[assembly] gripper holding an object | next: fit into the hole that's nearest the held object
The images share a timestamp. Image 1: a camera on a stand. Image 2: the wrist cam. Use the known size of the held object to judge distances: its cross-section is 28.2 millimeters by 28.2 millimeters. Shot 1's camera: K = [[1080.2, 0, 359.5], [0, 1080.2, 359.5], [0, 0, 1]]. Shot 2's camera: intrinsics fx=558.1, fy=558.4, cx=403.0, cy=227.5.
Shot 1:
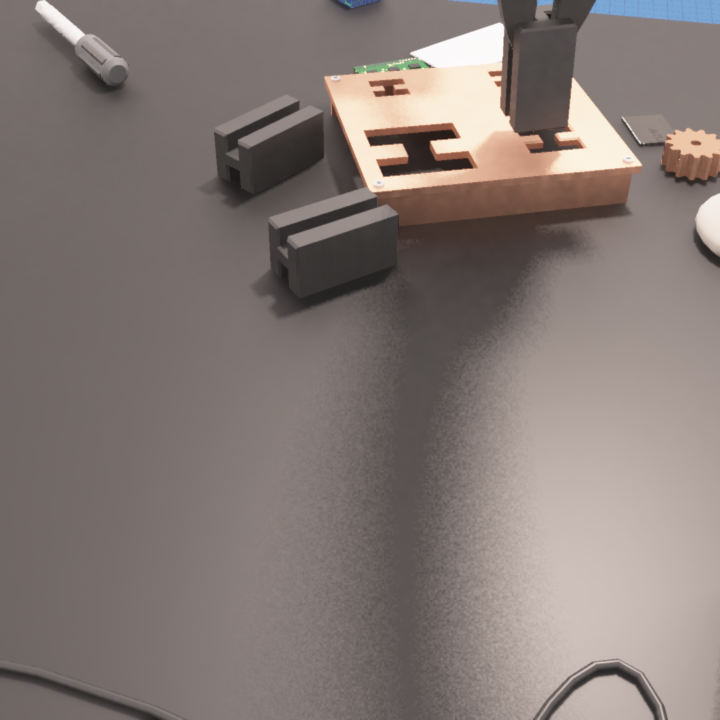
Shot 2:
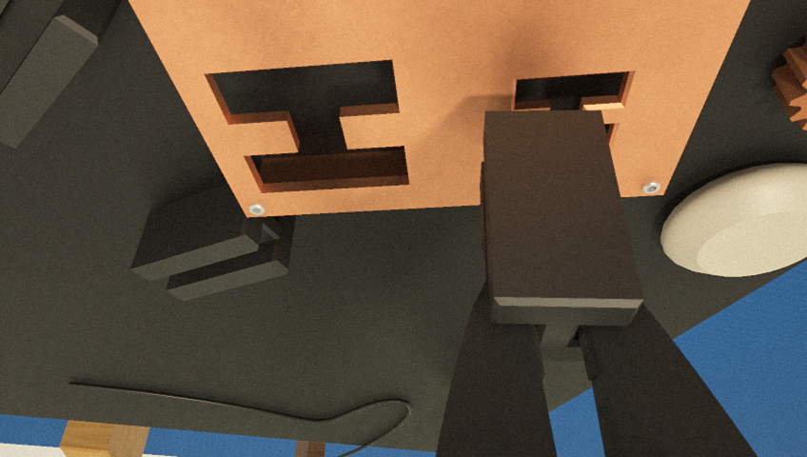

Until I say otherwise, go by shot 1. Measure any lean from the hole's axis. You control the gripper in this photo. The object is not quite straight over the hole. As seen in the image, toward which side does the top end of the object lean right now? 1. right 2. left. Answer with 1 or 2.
2

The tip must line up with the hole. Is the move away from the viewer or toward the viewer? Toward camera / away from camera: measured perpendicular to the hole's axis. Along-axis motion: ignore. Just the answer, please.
away

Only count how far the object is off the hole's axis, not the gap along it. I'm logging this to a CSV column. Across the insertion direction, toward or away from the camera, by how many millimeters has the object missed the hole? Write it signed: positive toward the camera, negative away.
2.9
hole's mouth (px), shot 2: (565, 119)
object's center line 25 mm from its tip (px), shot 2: (543, 221)
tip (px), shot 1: (533, 118)
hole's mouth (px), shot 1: (549, 136)

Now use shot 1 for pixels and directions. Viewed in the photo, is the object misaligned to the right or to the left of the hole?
Left

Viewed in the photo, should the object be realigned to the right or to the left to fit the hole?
Right
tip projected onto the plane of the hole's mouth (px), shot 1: (530, 137)
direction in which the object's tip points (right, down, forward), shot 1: [0.04, 0.77, 0.64]

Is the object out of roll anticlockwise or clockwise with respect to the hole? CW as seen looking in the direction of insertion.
clockwise

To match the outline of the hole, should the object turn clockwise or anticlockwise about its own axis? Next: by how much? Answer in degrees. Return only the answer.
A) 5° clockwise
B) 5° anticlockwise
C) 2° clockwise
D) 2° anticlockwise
D
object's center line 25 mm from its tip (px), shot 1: (536, 73)

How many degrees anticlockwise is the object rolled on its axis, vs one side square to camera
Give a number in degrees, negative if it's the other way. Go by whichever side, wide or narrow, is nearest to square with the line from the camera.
18
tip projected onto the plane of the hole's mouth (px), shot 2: (529, 119)
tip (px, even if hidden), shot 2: (535, 147)
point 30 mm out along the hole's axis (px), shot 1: (556, 83)

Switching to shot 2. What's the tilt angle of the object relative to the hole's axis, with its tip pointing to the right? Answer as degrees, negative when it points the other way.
2

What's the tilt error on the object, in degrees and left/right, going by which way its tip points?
2° right
